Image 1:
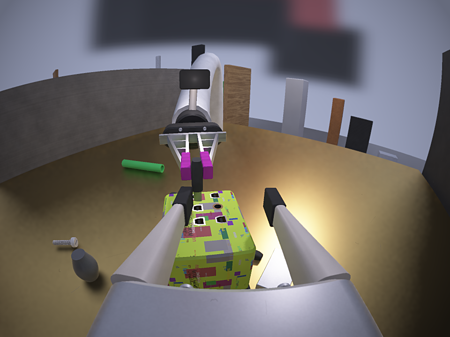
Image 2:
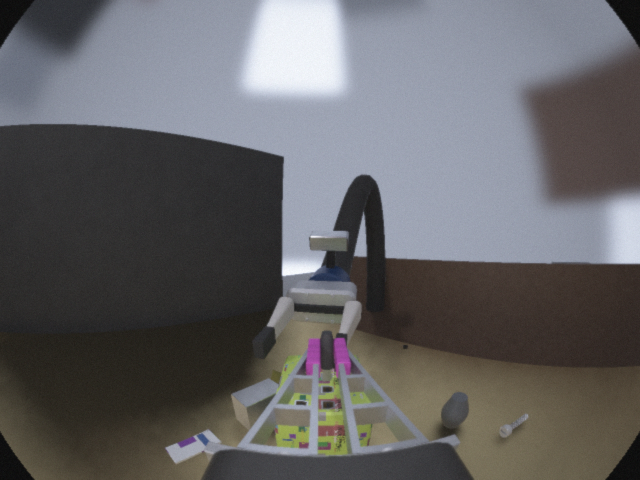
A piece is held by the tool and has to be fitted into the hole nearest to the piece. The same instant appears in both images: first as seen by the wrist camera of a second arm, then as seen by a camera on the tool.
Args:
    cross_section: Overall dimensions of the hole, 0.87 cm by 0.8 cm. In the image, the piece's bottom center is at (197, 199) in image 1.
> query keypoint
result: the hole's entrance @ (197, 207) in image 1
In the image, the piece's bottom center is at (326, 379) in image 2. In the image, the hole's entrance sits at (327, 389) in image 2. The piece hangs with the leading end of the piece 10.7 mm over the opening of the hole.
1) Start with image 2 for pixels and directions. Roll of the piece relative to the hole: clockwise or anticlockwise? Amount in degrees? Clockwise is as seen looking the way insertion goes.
Can't tell exactly from this view: somewhere between 11 deg clockwise and 32 deg anticlockwise. A closer look or another angle would help.

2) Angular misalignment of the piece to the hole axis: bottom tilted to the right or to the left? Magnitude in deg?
Right, 1 deg

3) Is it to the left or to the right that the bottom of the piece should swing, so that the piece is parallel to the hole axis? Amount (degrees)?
Left, 1 deg

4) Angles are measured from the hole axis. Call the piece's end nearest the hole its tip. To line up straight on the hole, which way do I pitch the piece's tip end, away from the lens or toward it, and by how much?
Away from the lens, 4°
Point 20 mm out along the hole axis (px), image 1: (196, 190)
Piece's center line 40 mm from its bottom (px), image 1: (196, 161)
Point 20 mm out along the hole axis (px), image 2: (327, 370)
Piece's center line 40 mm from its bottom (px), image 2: (326, 334)
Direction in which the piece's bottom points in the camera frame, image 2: [0.01, 1.00, -0.06]
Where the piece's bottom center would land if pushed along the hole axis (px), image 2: (326, 389)
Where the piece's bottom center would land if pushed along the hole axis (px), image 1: (198, 208)
